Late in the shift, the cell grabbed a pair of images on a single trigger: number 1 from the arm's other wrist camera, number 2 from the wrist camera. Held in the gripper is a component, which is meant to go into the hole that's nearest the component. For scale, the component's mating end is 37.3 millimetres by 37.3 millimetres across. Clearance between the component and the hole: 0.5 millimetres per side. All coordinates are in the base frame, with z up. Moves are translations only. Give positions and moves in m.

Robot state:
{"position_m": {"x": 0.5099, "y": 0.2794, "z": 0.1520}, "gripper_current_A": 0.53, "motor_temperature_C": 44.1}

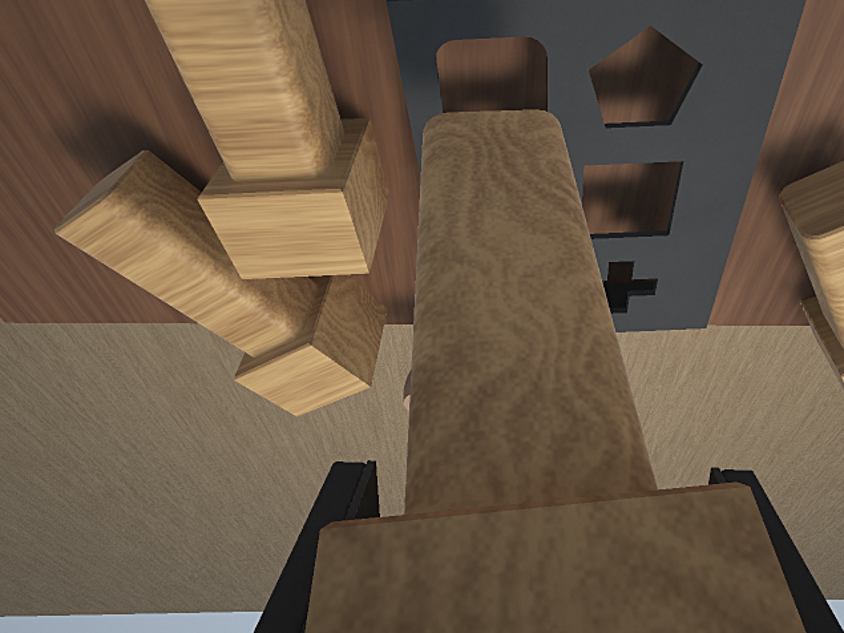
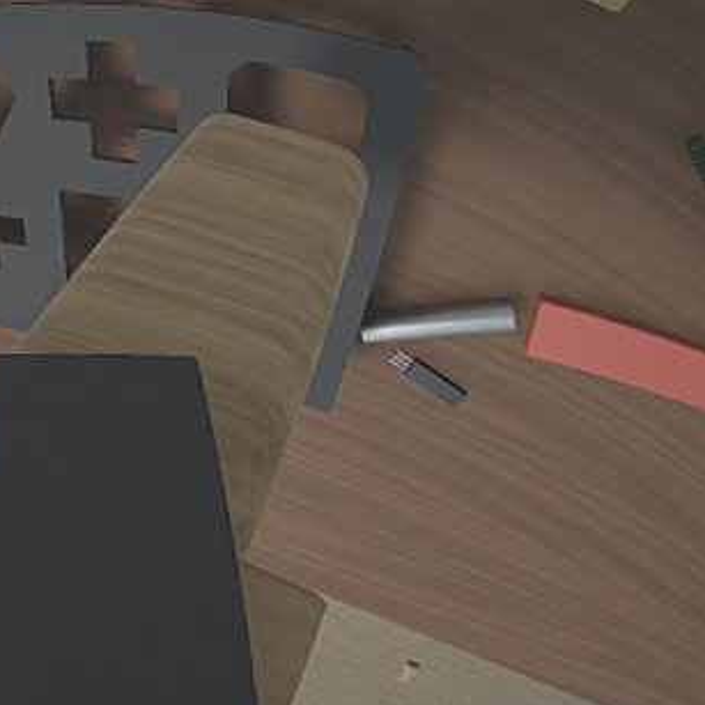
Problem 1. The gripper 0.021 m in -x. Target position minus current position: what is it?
{"x": -0.0210, "y": 0.0000, "z": 0.0000}
